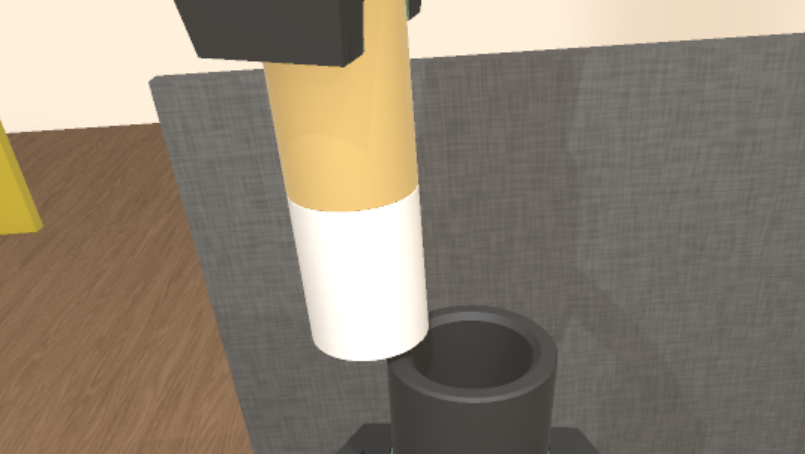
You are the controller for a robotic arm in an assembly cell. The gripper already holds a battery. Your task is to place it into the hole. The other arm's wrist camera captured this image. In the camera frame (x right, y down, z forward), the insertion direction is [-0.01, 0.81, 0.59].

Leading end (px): (371, 331)

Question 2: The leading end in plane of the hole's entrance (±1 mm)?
Yes
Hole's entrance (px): (472, 347)
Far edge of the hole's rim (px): (468, 315)
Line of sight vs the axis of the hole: 56°
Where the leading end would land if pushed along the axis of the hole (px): (371, 335)

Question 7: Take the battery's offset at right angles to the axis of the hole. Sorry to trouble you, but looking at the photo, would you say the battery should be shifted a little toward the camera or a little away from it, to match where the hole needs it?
toward

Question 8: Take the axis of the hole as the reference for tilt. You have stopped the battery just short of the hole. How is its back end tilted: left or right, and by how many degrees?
Left, 2°

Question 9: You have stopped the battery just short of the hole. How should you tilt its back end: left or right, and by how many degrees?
Right, 2°
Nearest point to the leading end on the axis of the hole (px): (472, 342)
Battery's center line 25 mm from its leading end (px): (345, 126)
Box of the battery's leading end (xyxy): [313, 302, 428, 363]
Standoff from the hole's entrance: 0.6 mm
